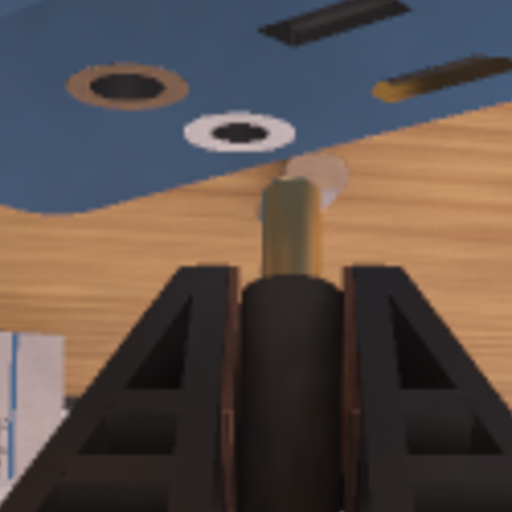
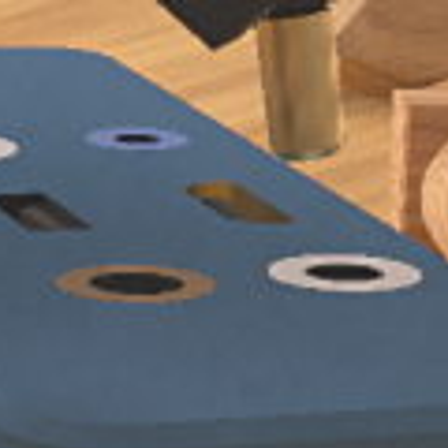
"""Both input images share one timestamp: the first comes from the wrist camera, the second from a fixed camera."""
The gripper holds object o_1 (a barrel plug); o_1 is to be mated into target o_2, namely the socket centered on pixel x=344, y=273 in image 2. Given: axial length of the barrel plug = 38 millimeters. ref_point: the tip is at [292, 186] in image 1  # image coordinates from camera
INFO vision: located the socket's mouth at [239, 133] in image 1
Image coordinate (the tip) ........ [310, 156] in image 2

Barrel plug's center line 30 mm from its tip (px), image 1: [290, 500]
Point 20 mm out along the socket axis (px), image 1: [237, 335]
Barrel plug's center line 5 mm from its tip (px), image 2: [301, 86]
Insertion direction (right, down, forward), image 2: [-0.03, 0.94, 0.35]
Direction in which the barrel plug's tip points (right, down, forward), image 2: [0.13, 0.95, 0.30]
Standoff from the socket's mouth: 6.9 mm
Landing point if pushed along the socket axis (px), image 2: [306, 251]
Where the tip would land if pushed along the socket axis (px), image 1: [292, 116]
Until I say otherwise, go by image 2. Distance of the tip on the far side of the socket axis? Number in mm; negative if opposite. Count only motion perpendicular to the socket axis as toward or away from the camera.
6.2
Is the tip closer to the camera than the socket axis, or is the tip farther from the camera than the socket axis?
Farther
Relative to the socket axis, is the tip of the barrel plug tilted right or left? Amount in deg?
Right, 9.4 degrees
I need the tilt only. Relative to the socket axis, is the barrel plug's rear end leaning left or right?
Left
